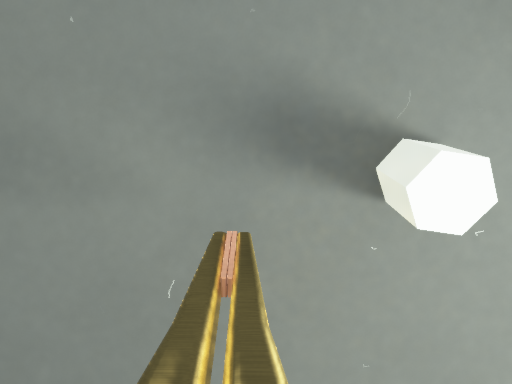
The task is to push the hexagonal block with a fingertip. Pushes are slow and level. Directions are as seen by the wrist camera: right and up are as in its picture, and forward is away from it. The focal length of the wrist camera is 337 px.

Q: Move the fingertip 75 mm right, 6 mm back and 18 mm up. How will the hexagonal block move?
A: It slides along with almost no turn.

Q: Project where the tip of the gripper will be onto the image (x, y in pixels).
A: [421, 196]

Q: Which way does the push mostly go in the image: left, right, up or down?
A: right

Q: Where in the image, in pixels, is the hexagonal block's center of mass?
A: [430, 182]
